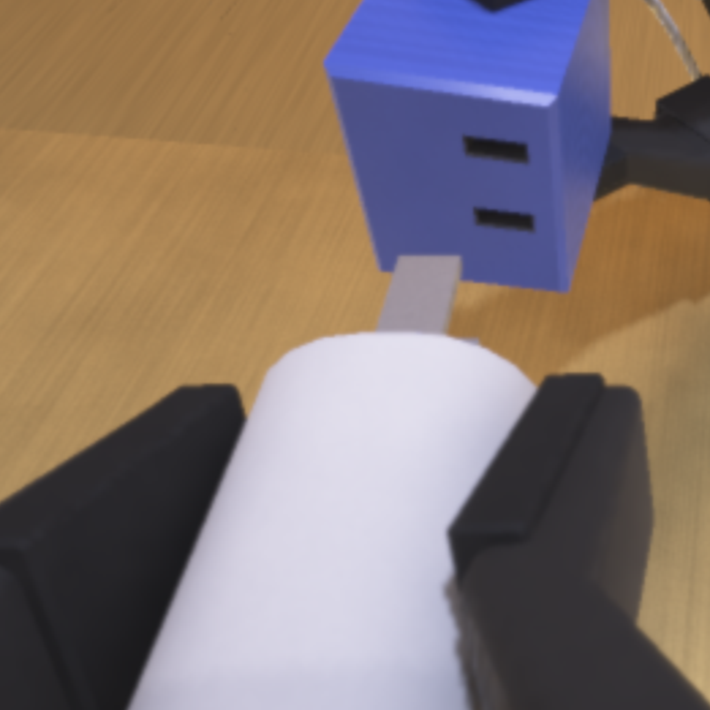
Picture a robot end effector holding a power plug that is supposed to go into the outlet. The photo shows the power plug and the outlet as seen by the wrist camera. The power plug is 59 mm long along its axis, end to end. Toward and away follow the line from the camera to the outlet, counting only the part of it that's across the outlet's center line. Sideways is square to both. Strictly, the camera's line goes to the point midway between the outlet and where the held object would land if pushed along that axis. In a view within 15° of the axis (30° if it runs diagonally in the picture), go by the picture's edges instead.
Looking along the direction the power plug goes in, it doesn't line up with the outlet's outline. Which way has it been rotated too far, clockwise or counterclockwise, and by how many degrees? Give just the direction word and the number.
counterclockwise 4
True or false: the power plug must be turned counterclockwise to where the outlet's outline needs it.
False
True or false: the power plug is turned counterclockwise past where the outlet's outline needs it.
True
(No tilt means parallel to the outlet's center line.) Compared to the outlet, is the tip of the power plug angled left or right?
Left.
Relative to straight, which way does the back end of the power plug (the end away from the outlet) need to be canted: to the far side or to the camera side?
Far side
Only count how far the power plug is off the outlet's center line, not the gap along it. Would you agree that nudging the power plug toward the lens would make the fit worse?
Yes
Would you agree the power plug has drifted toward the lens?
Yes
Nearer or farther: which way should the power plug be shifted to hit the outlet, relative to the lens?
Farther
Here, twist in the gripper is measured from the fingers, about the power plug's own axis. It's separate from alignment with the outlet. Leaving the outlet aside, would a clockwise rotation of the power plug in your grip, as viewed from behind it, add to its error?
Yes
